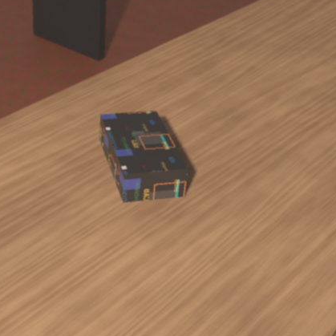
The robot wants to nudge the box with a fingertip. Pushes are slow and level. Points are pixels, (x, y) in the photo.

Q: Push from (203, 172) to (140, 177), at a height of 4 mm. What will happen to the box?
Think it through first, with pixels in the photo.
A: In the photo, it goes mostly left.
The center of mass is at (140, 153). Projected to the push's height, it's at (139, 162).
The push's line passes below the center of mass.
Pushing left, below the center of mass, turns it clockwise.
Answer: It slides, and turns clockwise by about 40° (seen from above).
